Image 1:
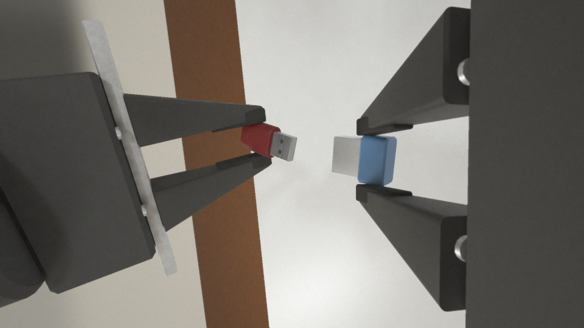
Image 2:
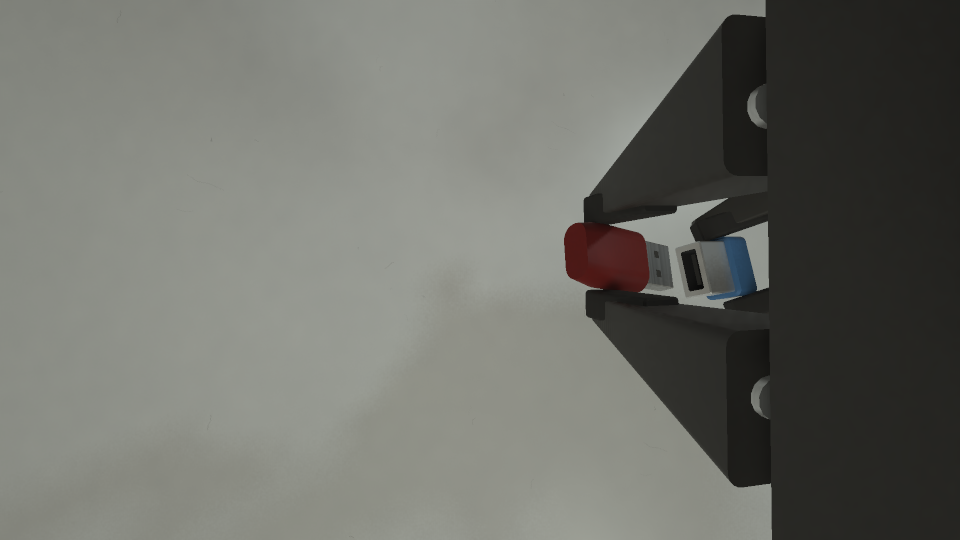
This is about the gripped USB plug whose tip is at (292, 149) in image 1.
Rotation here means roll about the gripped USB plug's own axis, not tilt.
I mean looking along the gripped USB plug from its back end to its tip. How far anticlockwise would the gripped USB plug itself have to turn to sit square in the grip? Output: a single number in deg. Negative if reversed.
-14
